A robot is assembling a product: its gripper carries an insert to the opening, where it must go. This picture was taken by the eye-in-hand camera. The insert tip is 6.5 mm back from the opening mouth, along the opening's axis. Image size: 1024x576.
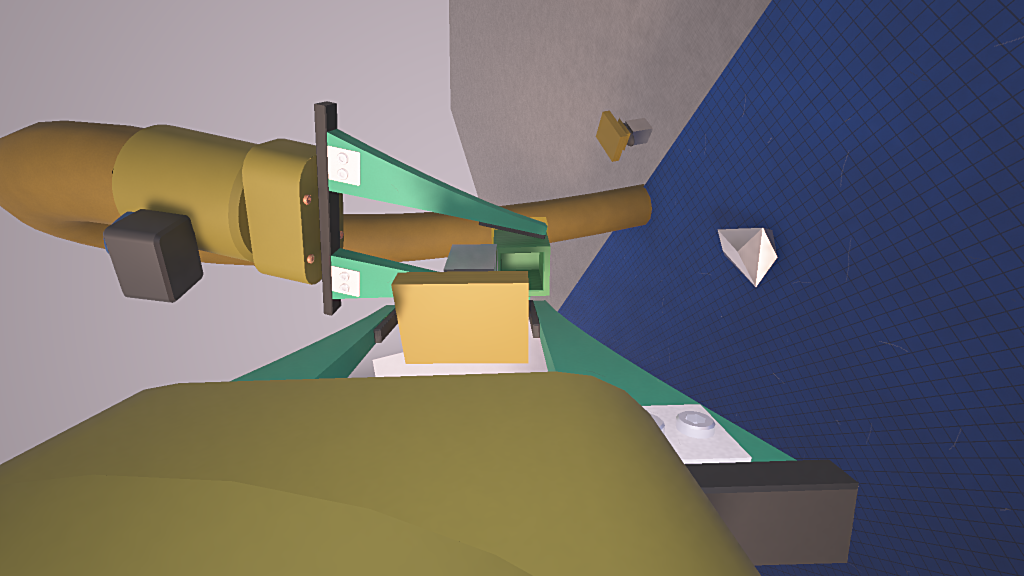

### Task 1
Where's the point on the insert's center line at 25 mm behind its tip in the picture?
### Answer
x=471, y=287

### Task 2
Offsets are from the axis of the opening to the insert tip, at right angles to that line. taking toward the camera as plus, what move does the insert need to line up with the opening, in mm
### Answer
-8.5 mm

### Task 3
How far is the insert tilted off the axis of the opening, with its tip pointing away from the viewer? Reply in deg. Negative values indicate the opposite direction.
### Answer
0

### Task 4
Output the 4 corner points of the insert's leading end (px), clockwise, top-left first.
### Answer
x=453, y=244, x=496, y=244, x=497, y=281, x=457, y=282

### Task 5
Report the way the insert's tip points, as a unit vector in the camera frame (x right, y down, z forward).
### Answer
[0.03, -0.48, 0.88]

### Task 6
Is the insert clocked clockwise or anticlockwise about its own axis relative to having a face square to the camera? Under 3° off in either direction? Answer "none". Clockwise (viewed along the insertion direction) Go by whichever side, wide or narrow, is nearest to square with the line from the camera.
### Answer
Anticlockwise

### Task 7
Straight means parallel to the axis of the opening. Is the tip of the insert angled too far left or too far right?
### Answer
Too far right

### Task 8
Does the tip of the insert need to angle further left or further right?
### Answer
Further left

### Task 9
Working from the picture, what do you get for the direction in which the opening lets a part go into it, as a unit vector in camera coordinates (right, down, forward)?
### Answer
[-0.01, -0.48, 0.88]

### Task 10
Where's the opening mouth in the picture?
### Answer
x=522, y=272

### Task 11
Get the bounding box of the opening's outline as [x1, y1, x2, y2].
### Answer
[500, 252, 543, 291]

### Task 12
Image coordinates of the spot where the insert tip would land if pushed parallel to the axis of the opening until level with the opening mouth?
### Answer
x=476, y=258

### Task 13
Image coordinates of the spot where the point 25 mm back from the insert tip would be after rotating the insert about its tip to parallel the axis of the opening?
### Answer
x=473, y=287

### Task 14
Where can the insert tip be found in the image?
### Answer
x=476, y=263
